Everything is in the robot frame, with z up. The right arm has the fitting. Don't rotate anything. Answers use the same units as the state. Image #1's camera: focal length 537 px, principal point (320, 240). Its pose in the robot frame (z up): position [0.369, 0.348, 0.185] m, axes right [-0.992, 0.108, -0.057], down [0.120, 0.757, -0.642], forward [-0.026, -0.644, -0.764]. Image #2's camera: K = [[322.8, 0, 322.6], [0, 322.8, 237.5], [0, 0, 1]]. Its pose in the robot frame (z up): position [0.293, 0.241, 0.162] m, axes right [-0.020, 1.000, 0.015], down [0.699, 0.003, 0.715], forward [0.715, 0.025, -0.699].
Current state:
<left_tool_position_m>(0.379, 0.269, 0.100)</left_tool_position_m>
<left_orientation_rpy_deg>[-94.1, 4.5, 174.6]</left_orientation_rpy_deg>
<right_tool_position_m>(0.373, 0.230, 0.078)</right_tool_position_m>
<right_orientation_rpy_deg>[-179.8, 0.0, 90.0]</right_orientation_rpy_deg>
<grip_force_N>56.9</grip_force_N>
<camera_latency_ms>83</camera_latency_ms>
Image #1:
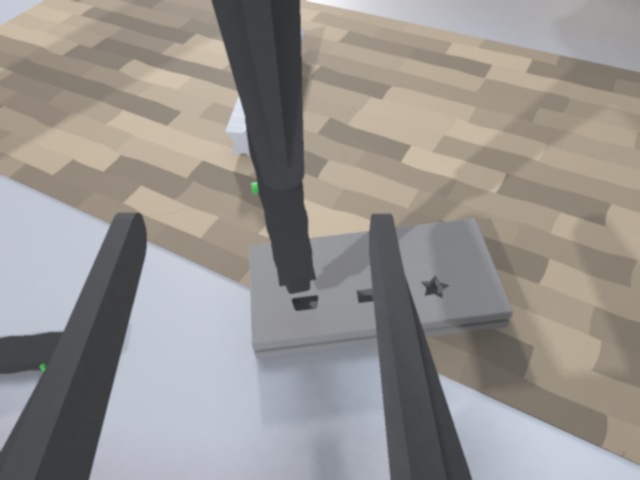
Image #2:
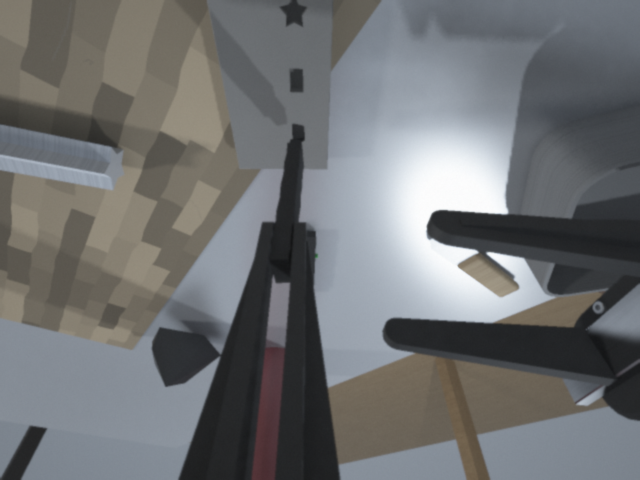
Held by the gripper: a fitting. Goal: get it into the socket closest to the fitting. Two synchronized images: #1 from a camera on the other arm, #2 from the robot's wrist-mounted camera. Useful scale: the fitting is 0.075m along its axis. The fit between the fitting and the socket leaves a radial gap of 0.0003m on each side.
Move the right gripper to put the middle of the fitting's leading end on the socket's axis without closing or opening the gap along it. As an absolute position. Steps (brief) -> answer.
Now at (0.373, 0.230, 0.078)
Move by (-0.002, 0.000, 0.000)
x: 0.373 - 0.002 = 0.371
y: 0.230 + 0.000 = 0.230
z: 0.078 + 0.000 = 0.078
So: (0.371, 0.230, 0.078)

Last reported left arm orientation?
[-94.1, 4.5, 174.6]
